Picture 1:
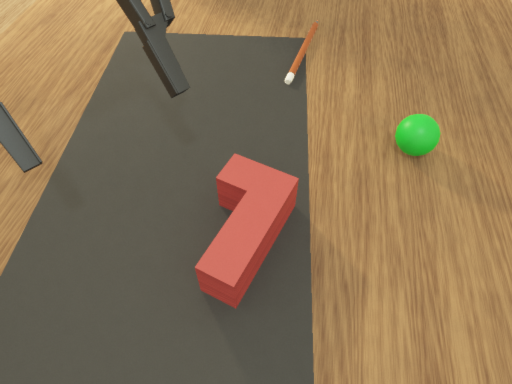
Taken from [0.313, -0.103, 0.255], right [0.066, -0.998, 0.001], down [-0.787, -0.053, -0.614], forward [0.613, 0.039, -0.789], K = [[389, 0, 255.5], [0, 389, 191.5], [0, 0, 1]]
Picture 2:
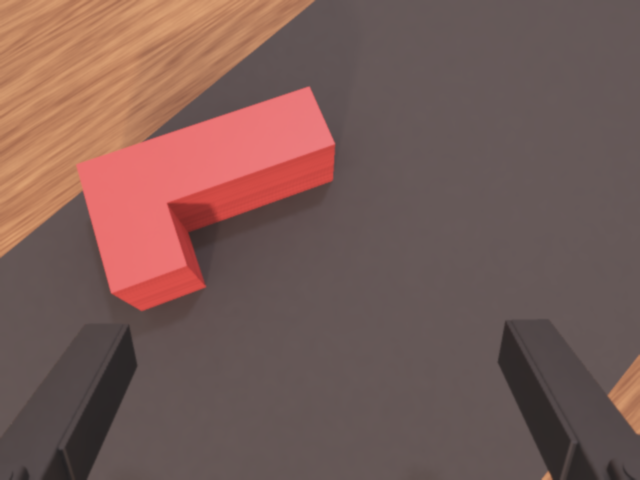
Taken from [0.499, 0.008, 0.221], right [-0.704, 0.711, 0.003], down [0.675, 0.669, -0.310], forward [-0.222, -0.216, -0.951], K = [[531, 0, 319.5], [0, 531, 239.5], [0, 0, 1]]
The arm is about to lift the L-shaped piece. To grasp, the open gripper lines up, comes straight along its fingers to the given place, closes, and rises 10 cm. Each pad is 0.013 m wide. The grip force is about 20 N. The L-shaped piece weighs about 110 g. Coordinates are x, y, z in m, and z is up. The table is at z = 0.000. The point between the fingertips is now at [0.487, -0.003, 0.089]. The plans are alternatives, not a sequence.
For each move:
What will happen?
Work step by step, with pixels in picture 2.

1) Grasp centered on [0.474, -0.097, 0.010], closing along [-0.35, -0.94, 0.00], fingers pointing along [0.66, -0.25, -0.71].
Open fingertips: [150, 107] and [223, 283]
Their height above the table: 0.010 m
Way in: clear.
The fingers overlap it by 0.041 m from their tips.
Width at the pads: 0.028 m
Once gripped, the pads press on it head-on.
Weight: about 110 g
Center of mass: [202, 190]
The pads can hold that.
Answer: It's held firmly, and lifts cleanly.

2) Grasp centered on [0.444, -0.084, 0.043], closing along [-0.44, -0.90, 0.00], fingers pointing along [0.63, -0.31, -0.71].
Open fingertips: [216, 31] and [284, 231]
Their height above the table: 0.043 m
Way in: clear.
Between the pads: nothing. They close 0.006 m to the side of it.
Answer: The fingers miss it, and close on air.

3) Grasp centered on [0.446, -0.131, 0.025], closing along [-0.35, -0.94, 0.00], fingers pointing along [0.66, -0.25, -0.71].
Open fingertips: [140, 4] and [211, 168]
Their height above the table: 0.025 m
Way in: a finger hits the L-shaped piece at [258, 163].
Answer: A finger hits the L-shaped piece on the way in.

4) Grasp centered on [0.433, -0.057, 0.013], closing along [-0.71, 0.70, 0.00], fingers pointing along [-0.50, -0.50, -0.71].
Open fingertips: [210, 185] and [421, 183]
Their height above the table: 0.013 m
Way in: a finger hits the L-shaped piece at [177, 236].
Answer: A finger hits the L-shaped piece on the way in.

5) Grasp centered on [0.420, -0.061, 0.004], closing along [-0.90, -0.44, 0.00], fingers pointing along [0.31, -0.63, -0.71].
Open fingertips: [299, 258] and [361, 85]
Their height above the table: 0.004 m
Way in: a finger hits the table at [302, 287].
Answer: A finger hits the table on the way in.
